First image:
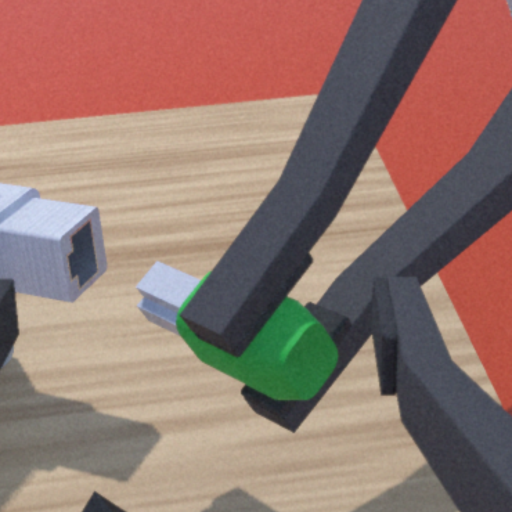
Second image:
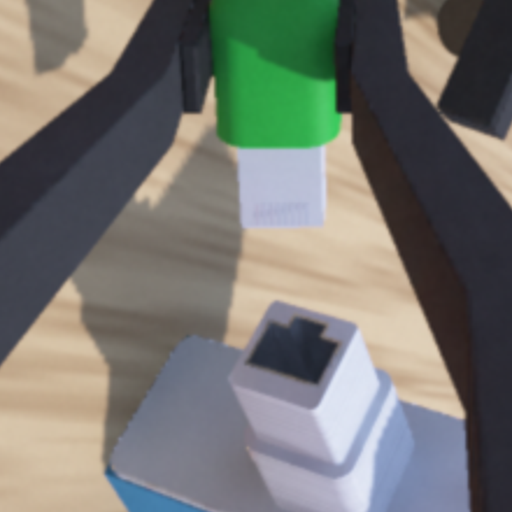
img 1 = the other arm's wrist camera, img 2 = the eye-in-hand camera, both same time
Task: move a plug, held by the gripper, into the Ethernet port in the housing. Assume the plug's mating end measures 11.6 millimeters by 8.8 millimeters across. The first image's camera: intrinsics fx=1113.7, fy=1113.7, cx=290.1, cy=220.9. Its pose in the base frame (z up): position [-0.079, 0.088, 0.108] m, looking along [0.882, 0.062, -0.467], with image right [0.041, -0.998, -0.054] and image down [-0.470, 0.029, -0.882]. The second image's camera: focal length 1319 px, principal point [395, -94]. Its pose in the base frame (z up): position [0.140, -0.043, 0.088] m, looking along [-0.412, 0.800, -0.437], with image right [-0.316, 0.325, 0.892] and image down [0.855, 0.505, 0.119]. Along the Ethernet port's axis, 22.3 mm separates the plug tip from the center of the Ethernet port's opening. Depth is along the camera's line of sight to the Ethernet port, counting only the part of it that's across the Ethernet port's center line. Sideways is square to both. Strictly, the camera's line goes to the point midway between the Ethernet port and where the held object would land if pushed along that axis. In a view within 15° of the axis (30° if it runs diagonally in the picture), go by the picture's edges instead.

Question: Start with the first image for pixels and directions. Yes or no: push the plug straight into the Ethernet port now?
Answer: No. Tilt the plug's back end 10 deg toward the top of the picture and 19 deg away from the viewer, pivoting on its tip. Turn it 26 deg clockwise, as seen from its back end. Move the plug 4.7 mm toward the top of the picture and 7.3 mm away from the viewer. Then guide it straight in.
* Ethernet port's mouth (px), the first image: [84, 254]
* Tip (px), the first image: [159, 291]
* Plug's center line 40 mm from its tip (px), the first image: [310, 361]
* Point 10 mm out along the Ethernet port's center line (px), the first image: [126, 261]
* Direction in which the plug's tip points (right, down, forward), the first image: [-0.72, -0.26, 0.64]
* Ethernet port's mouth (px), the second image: [293, 353]
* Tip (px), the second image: [284, 215]
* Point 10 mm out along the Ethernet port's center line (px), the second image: [276, 314]
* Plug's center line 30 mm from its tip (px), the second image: [276, 26]
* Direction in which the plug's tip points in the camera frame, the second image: [0.01, 0.94, 0.34]
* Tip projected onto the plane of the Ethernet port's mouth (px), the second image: [320, 305]
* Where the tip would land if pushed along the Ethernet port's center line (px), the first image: [61, 274]
